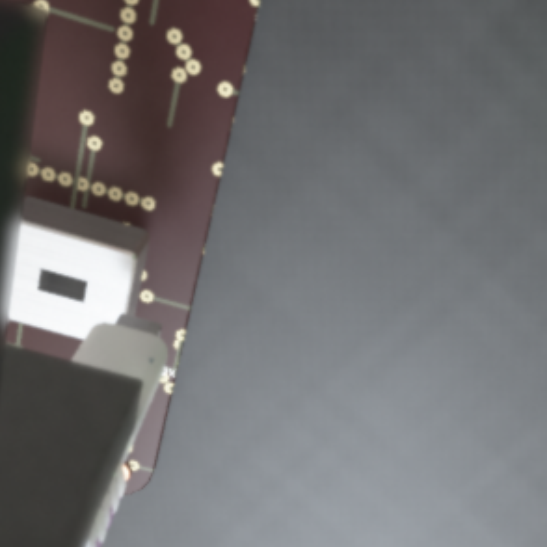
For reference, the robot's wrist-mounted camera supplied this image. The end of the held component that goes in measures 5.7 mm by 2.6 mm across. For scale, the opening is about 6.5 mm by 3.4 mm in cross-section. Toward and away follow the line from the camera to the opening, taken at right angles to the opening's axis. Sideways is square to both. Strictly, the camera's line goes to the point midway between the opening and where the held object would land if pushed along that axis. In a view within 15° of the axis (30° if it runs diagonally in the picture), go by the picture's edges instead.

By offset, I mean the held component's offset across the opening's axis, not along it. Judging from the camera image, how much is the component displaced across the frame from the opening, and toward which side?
11.3 mm toward the right
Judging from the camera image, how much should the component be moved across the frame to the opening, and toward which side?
11.3 mm toward the left
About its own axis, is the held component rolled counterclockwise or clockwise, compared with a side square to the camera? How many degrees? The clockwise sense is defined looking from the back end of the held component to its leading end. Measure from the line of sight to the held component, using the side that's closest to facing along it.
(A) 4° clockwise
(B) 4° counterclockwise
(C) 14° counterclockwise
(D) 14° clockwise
C
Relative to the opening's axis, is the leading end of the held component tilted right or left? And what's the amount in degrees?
0°
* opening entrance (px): (62, 285)
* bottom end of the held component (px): (140, 326)
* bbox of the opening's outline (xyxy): [37, 267, 88, 303]
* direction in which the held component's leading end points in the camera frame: [0.00, -0.51, 0.86]
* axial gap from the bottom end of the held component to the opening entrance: 6.2 mm
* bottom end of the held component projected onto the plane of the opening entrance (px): (149, 308)
